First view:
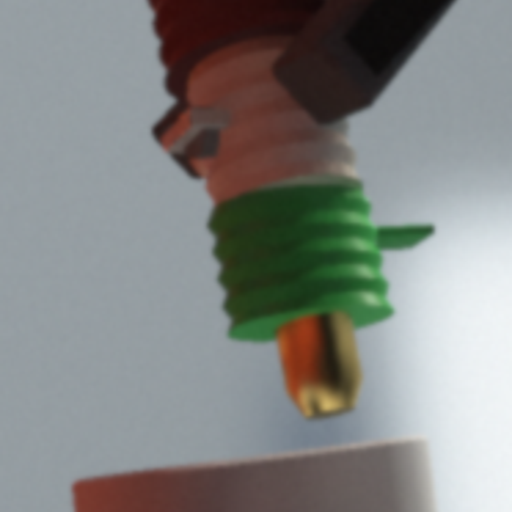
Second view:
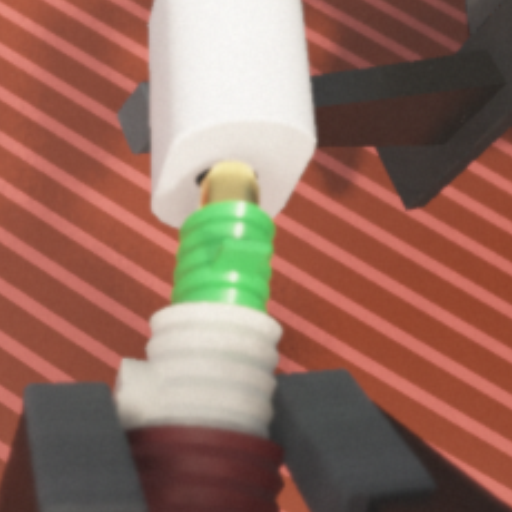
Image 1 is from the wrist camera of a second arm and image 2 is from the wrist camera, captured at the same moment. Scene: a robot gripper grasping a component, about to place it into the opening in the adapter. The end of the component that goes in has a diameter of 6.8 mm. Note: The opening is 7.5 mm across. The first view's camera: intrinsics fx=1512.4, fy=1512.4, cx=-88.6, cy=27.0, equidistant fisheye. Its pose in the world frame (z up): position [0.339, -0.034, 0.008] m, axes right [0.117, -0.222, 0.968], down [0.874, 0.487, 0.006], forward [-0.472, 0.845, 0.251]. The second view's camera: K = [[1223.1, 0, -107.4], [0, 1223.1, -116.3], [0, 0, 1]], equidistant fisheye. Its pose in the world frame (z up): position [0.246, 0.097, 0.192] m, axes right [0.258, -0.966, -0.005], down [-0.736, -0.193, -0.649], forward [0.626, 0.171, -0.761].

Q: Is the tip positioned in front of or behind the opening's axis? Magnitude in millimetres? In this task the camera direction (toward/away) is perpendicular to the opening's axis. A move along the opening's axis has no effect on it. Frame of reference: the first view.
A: behind, 5.0 mm
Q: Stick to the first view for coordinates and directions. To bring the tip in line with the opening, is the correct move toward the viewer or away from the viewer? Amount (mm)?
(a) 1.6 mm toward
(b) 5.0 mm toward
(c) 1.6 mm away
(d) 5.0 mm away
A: b
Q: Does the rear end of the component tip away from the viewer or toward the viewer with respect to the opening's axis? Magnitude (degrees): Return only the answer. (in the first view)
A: away, 7°
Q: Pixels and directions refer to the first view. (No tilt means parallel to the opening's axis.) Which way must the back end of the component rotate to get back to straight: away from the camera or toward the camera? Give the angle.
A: Toward the camera, 7°
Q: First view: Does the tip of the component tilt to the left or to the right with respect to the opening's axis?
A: right
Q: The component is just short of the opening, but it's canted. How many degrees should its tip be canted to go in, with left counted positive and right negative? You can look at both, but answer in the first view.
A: +3°
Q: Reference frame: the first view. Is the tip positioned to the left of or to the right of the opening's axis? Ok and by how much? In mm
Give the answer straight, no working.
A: right, 6.6 mm
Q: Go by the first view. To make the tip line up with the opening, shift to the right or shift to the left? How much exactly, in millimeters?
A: left, 6.6 mm
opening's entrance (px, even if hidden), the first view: [256, 459]
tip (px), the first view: [330, 413]
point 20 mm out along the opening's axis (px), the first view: [226, 221]
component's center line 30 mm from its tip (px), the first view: [263, 92]
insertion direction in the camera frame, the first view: [0.09, 0.94, -0.33]
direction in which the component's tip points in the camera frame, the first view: [0.11, 0.89, -0.45]
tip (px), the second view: [232, 170]
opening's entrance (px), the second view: [226, 179]
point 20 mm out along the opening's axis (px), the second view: [231, 337]
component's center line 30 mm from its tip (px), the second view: [203, 426]
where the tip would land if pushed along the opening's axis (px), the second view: [231, 146]
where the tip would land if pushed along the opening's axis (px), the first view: [334, 449]
